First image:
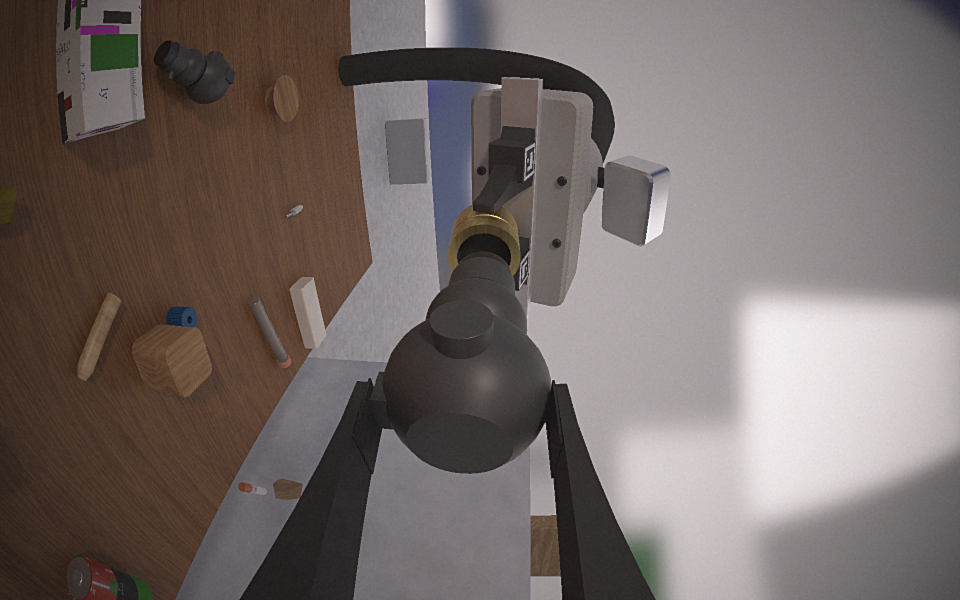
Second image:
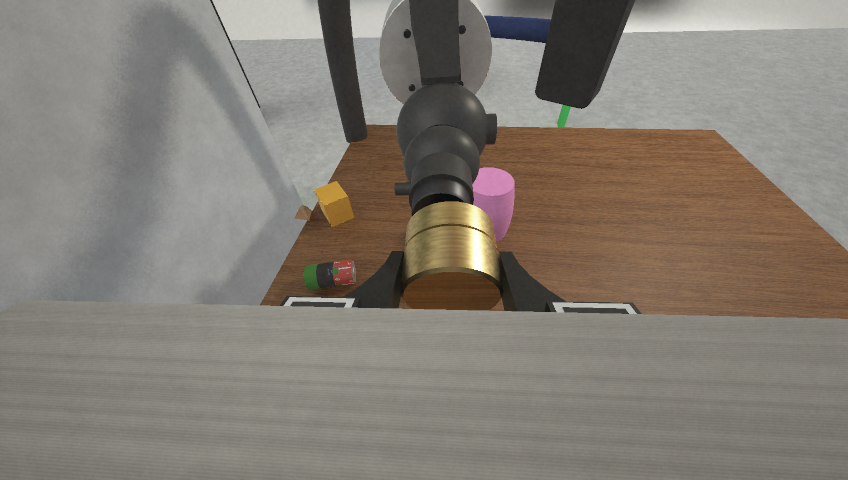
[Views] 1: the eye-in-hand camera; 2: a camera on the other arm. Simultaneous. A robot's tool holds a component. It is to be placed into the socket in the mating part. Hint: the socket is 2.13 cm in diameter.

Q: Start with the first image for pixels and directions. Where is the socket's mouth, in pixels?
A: [484, 257]
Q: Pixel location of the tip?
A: [483, 274]
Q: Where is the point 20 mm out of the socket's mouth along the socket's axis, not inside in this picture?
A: [482, 285]
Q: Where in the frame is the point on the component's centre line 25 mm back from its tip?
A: [478, 314]
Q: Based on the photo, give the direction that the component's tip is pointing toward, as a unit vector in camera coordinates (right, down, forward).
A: [0.05, -0.56, 0.82]
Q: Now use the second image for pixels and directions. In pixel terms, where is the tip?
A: [440, 215]
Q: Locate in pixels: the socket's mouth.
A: [449, 233]
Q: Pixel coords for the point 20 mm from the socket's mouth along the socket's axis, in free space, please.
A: [448, 192]
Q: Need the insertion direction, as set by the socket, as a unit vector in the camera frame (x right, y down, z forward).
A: [-0.04, 0.77, -0.63]
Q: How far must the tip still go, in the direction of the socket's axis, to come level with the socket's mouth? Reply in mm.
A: 8.0 mm
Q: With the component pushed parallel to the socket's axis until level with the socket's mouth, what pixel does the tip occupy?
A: [440, 233]
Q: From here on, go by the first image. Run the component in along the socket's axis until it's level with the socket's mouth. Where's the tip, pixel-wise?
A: [484, 264]
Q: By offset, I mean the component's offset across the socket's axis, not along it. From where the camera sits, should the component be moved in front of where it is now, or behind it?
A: in front
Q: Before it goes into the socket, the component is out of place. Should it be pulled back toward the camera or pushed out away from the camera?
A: Pulled back
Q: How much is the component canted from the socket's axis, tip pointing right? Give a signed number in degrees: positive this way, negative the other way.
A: 3
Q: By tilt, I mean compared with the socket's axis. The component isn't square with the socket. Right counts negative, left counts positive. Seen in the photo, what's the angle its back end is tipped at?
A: 3°
